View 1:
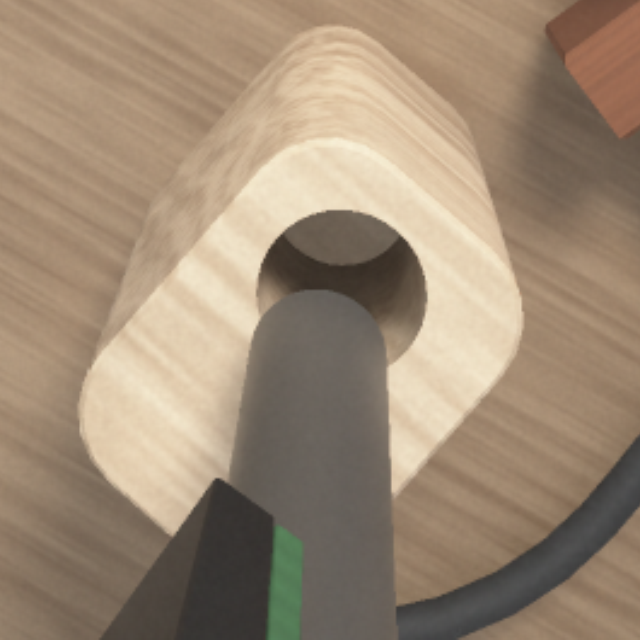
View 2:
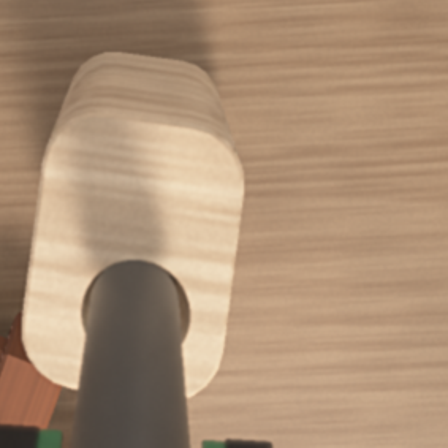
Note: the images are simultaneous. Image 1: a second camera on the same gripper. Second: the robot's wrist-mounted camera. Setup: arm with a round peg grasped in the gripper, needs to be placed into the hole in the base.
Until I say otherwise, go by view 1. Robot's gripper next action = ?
Shift the round peg 2.4 mm right and 4.1 mm towards the camera. Then slide it straight in.
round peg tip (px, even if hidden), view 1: (318, 351)
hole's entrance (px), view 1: (341, 294)
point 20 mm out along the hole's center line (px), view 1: (341, 377)
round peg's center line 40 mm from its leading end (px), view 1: (303, 577)
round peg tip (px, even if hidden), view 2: (134, 300)
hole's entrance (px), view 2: (135, 314)
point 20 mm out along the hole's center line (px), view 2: (133, 374)
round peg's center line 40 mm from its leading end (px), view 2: (130, 435)
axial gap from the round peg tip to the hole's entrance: 5.3 mm
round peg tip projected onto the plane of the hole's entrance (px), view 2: (135, 286)
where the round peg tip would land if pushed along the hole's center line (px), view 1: (319, 330)
